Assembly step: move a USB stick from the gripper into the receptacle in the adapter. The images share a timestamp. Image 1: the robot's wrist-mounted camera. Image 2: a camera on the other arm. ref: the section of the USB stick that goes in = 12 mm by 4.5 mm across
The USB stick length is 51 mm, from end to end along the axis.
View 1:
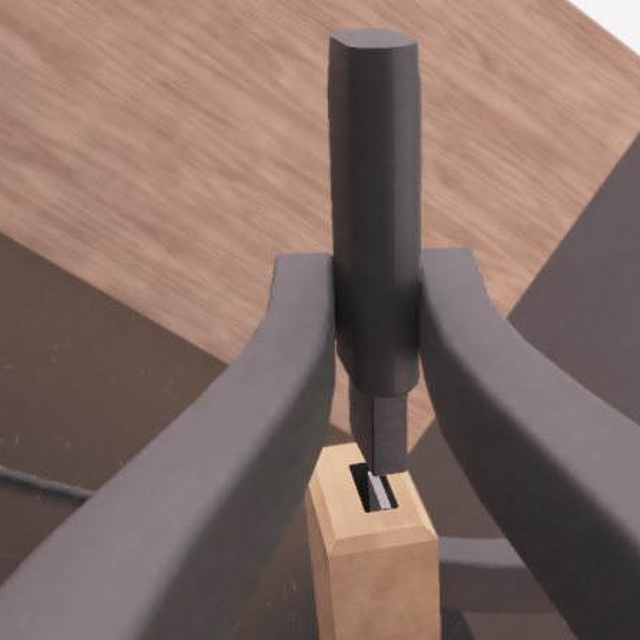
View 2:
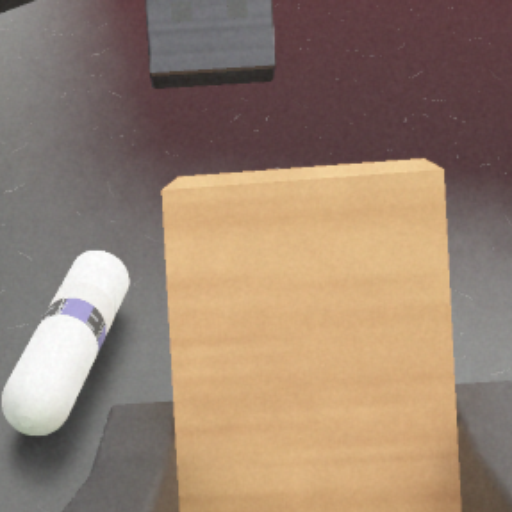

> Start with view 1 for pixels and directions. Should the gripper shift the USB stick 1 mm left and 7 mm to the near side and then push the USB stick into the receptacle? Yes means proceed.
No. That move goes the wrong way. Swing the USB stick's back end 2° left, pivoting on its tip. Turn it 3° clockwise, as seen from its back end. Move the USB stick 1 mm left and 7 mm to the far side. Then guide it straight in.
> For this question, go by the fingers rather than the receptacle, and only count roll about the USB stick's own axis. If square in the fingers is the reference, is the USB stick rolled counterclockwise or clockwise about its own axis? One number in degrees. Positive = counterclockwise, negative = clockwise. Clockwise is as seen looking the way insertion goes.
14
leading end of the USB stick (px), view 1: [377, 450]
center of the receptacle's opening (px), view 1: [372, 485]
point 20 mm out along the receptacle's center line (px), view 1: [364, 361]
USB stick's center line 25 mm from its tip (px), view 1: [375, 271]
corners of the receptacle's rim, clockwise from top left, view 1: [347, 464], [379, 459], [399, 507], [365, 513]
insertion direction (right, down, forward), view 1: [0.09, 0.88, 0.47]
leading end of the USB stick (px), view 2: [212, 79]
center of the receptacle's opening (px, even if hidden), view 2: [293, 181]
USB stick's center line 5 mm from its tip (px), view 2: [209, 26]
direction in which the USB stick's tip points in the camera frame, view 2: [0.06, 1.00, 0.06]
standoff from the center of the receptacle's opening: 10 mm
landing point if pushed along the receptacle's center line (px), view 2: [218, 187]
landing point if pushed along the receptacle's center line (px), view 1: [381, 515]
